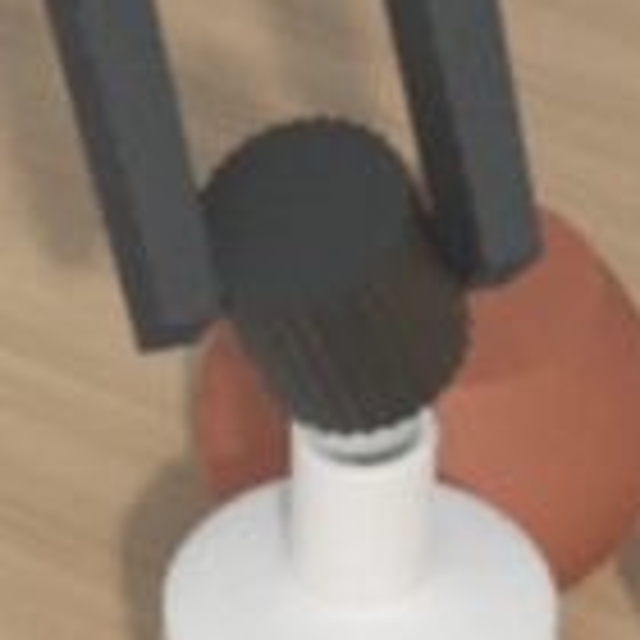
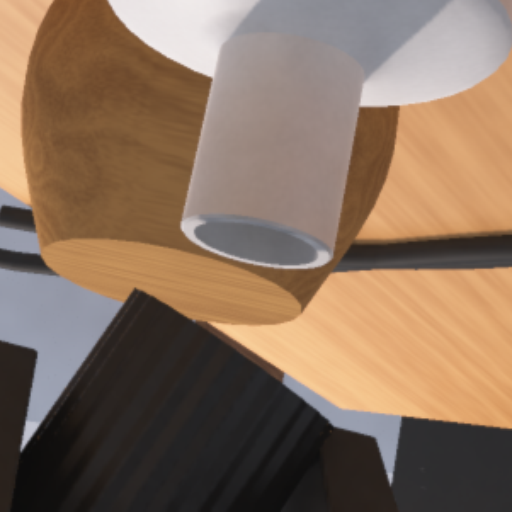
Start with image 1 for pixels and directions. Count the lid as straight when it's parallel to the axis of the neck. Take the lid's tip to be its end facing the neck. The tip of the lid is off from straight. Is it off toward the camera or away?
away
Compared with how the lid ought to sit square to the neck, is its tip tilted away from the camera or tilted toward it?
Away from the camera
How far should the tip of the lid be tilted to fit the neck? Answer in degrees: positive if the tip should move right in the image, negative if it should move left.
-16°
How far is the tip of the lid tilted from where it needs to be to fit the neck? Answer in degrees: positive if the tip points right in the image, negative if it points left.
+16°
